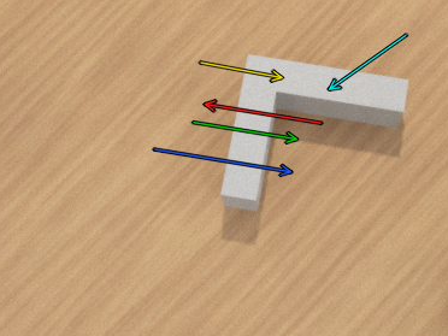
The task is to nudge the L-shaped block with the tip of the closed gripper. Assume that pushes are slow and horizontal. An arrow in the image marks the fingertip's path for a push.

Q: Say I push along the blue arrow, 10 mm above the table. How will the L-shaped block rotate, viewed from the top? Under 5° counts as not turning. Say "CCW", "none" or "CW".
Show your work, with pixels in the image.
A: The push goes from (154, 149) to (290, 171).
In the image, it goes mostly right.
The center of mass is at (293, 115).
The push's line passes below the center of mass.
Pushing right, below the center of mass, turns it counterclockwise.
Answer: CCW
